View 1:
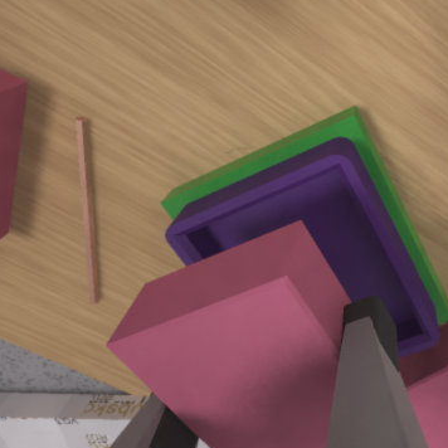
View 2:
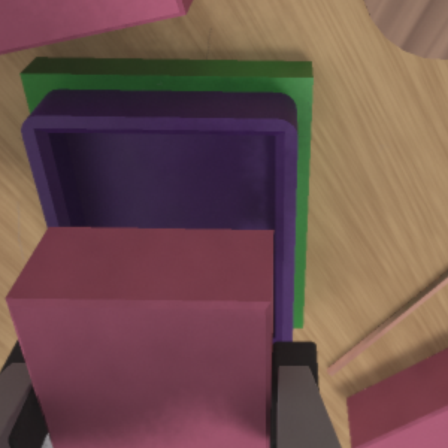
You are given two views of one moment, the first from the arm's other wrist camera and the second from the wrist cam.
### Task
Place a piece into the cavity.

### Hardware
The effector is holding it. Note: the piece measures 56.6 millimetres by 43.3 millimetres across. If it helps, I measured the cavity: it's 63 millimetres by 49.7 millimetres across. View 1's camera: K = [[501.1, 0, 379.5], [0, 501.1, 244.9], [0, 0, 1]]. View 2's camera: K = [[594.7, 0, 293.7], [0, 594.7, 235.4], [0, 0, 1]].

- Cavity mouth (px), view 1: (310, 290)
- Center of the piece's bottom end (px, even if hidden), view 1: (281, 332)
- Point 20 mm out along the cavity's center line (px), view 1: (301, 334)
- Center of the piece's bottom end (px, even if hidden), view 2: (175, 333)
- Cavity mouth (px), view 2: (174, 253)
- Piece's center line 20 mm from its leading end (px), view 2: (158, 405)
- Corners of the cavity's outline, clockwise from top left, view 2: (44, 136), (275, 139), (275, 343), (96, 342)
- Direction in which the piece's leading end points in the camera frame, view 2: [-0.01, -0.56, 0.83]
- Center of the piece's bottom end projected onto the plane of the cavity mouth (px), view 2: (188, 268)
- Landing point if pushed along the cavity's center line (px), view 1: (294, 282)

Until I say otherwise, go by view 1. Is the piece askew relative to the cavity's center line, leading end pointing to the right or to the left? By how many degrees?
Left, 1.4°

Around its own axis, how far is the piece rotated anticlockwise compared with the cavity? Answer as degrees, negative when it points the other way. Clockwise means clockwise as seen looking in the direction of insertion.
-0.3

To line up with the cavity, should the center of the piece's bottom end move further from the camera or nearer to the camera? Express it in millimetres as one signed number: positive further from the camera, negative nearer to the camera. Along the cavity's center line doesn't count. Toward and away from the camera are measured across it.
2

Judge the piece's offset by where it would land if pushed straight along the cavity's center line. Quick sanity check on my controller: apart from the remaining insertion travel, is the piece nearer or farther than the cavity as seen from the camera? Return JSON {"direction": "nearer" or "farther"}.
{"direction": "nearer"}

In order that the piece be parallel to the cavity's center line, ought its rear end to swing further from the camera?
No

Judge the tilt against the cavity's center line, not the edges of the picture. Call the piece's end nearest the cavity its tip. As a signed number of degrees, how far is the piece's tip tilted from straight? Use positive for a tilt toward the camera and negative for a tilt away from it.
+1.6°

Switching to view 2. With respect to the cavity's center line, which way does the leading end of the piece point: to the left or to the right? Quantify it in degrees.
Right, 0.6°
